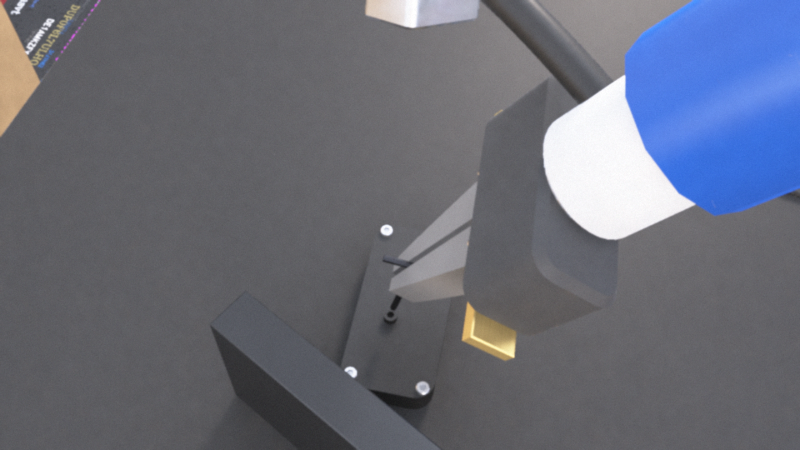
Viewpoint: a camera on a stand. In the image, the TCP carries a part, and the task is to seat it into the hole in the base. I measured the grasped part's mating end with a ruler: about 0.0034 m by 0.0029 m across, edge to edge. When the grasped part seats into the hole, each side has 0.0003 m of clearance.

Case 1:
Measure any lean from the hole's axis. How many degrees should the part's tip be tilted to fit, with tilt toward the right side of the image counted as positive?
12°
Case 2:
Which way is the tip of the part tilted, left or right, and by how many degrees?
Left, 12 degrees
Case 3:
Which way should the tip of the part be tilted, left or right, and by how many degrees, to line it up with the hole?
Right, 12 degrees
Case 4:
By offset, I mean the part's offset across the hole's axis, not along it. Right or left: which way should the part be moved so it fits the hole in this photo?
left
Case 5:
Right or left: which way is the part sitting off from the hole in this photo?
right
